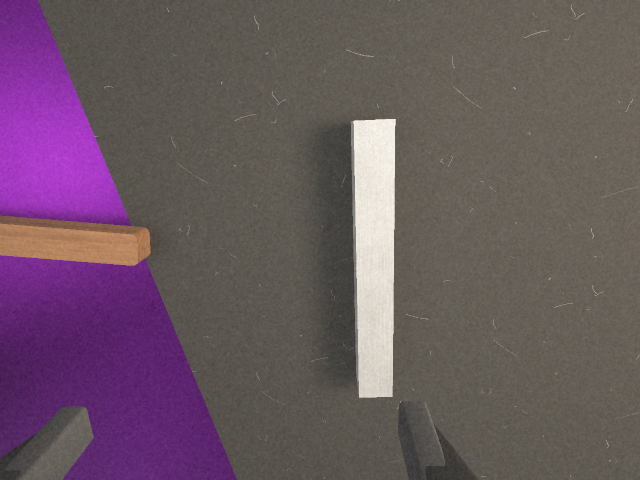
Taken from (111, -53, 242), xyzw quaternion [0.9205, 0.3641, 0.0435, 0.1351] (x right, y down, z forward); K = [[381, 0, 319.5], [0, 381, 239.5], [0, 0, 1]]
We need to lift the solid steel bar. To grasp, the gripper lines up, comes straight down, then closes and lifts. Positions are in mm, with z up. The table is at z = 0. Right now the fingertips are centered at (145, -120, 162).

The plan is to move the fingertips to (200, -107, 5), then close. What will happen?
It's held firmly, and lifts cleanly.

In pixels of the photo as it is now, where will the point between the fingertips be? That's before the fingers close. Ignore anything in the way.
(368, 283)

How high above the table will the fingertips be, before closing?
5 mm

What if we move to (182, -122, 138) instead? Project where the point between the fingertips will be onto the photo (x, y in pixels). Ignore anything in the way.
(339, 436)

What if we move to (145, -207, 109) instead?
(141, 450)

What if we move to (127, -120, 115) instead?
(233, 298)

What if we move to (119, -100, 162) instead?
(211, 304)
